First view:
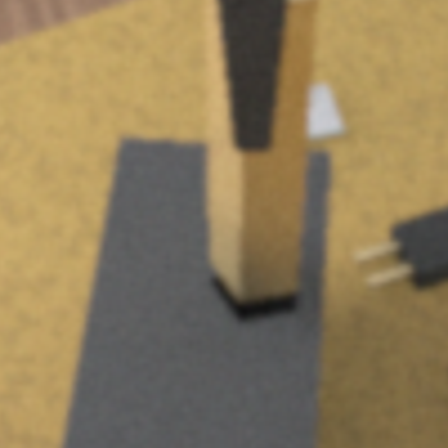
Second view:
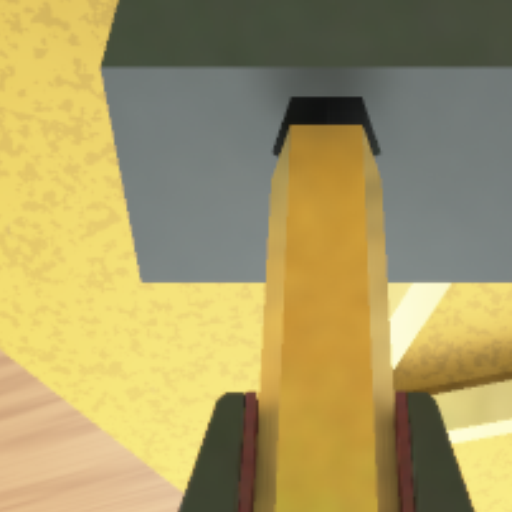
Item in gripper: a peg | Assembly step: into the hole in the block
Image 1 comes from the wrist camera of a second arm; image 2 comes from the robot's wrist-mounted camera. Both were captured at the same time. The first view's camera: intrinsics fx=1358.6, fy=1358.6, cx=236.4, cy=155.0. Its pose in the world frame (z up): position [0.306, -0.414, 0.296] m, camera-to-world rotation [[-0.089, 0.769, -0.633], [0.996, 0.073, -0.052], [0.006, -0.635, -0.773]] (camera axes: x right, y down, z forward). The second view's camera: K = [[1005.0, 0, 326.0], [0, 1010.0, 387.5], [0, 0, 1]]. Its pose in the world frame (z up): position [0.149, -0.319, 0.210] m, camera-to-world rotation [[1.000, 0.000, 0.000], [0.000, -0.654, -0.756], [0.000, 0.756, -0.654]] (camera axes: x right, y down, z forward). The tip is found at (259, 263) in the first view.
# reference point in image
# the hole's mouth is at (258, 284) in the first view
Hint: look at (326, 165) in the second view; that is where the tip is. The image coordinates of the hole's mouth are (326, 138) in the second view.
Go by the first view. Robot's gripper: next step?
It's lined up and straight, so guide it straight in.
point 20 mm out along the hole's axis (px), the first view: (260, 226)
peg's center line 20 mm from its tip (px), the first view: (261, 203)
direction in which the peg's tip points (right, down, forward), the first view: [-0.01, 0.63, 0.77]
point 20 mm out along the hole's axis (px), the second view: (326, 212)
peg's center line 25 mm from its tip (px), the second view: (326, 266)
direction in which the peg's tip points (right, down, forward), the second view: [0.00, -0.76, 0.65]
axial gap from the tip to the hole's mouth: 7.6 mm
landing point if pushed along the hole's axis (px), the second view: (326, 138)
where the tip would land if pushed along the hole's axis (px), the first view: (258, 284)

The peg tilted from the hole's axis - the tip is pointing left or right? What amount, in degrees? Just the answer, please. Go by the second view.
0°
